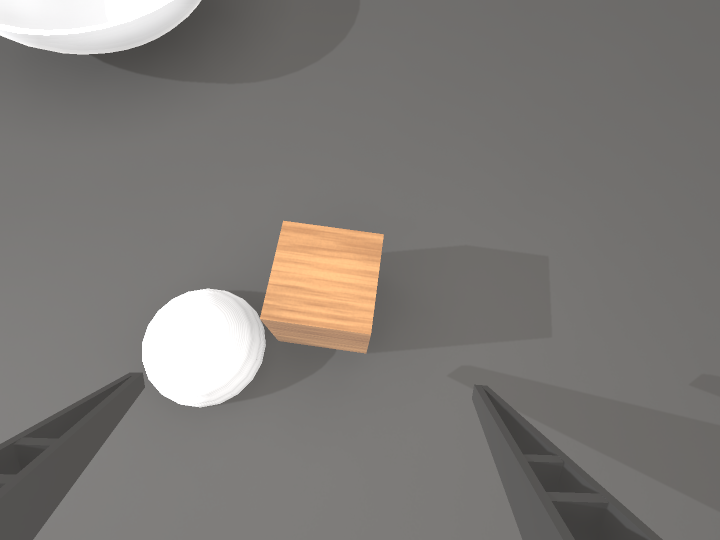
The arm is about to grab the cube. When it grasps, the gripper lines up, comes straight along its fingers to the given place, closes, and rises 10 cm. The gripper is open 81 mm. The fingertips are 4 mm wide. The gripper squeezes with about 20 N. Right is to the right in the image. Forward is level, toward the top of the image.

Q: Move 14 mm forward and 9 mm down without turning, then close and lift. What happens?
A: The fingers miss it, and close on air.
